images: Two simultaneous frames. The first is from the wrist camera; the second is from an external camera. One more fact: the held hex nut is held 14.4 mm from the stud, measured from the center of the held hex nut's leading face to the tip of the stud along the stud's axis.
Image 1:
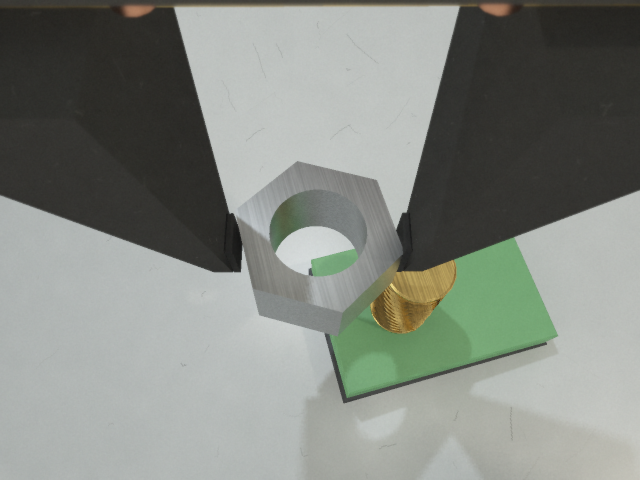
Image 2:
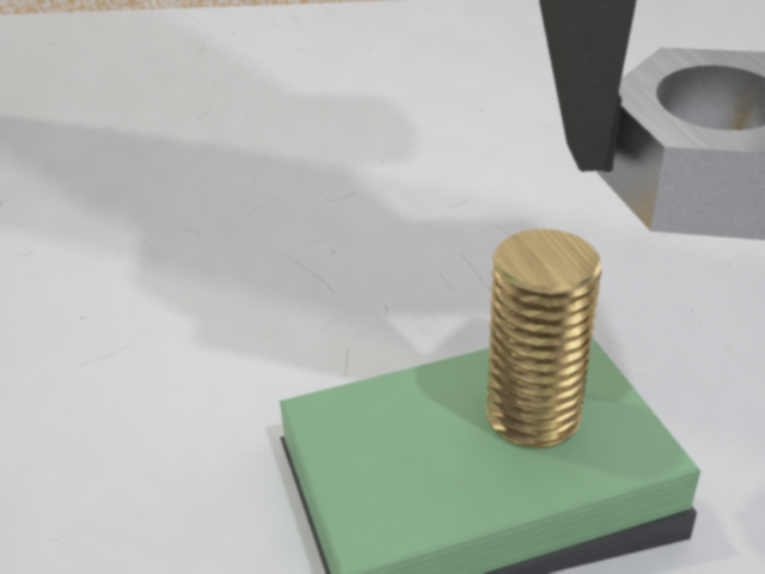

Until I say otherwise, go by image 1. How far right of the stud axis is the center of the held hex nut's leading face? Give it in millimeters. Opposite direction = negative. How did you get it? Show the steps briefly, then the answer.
Leading end at (316, 264), stud at (420, 266)
Gap along the axis ≈ 14.4 mm
Pushed straight on, it lands at (316, 279)
Its miss has a component of 96.1 px left
Scale that way ≈ 3.17 px/mm
Offset = 96.1 / 3.17 = 30.3 mm
=> -30.3

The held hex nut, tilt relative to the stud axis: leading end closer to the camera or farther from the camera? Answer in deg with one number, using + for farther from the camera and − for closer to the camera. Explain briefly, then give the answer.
If it were straight, the held hex nut would be seen about 19° from end-on
It's seen about 24° from end-on
Its tail end leans 24 - 19 = 5° farther from the camera, so its leading end points closer to the camera
=> -5

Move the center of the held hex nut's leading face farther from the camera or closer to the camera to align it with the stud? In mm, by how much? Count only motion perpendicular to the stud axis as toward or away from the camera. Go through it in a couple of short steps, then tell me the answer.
Image 1: leading end at (316, 264), stud at (420, 266)
Image 2: leading end at (702, 180), stud at (547, 256)
Let g be the gap along the axis, d the offset away from image 1's camera, and s the offset to the right in image 1
s ≈ -30.3 mm
In image 1 it looks -13.8 mm out along the axis: 0.38 g + 0.9 d + 0.23 s = -13.8
In image 2 it looks 18.9 mm out along the axis: 0.82 g - 0.58 d + 0.03 s = 18.9
Solving: g = 14.5 mm, d = -13.7 mm
=> 13.7 mm farther

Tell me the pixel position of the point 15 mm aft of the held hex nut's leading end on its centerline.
(317, 240)

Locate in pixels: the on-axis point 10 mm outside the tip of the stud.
(426, 255)

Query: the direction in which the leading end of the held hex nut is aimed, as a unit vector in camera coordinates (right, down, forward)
[-0.03, 0.45, 0.89]

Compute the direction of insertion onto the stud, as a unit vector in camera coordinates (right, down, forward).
[0.00, 0.38, 0.93]

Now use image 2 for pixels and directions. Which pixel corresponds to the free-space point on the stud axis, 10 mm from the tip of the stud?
(551, 217)

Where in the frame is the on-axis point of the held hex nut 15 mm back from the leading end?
(715, 119)

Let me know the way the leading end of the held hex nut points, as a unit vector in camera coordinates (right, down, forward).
[0.06, 0.74, 0.67]

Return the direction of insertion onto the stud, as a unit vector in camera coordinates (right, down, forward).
[0.04, 0.80, 0.60]

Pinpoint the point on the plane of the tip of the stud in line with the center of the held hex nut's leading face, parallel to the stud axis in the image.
(691, 236)

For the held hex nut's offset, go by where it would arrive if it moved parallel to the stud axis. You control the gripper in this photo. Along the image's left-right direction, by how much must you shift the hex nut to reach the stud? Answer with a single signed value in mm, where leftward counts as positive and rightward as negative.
+29.7 mm
